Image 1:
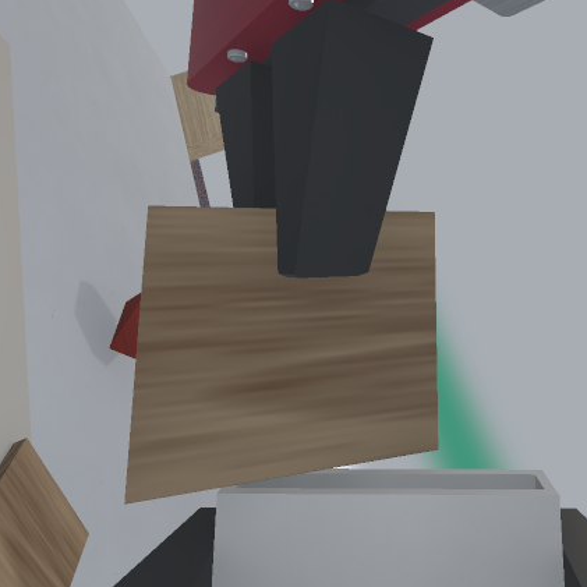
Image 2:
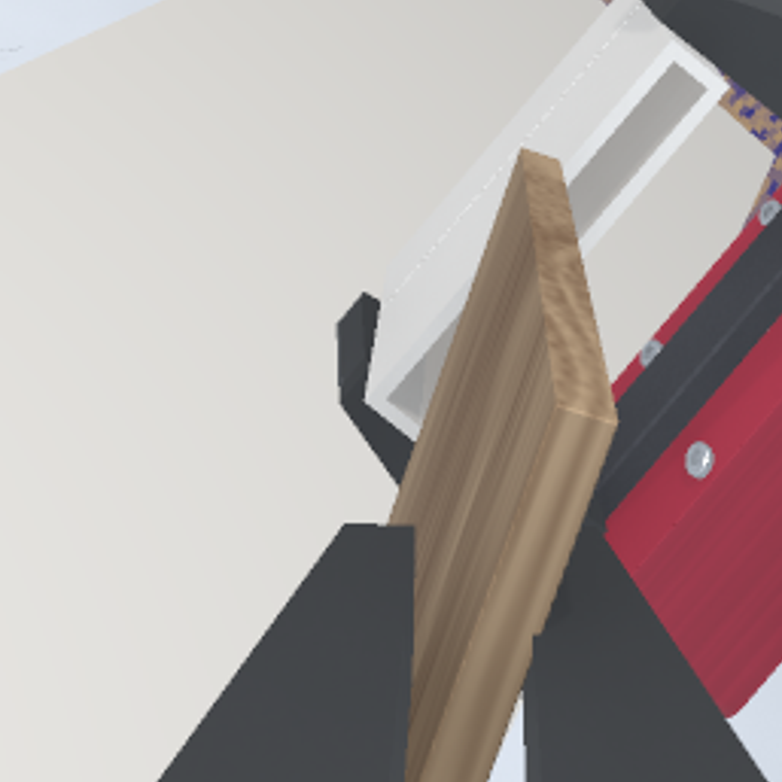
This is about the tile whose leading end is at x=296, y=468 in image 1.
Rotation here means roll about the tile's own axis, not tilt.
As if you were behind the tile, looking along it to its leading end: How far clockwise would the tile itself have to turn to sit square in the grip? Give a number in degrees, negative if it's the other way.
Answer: -18
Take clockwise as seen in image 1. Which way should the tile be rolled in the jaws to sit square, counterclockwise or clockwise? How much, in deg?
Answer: Counterclockwise, 18 degrees
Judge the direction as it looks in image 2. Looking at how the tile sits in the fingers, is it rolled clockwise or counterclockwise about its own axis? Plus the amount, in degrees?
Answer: Clockwise, 18 degrees
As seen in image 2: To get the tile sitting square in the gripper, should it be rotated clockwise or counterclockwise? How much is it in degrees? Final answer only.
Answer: Counterclockwise, 18 degrees
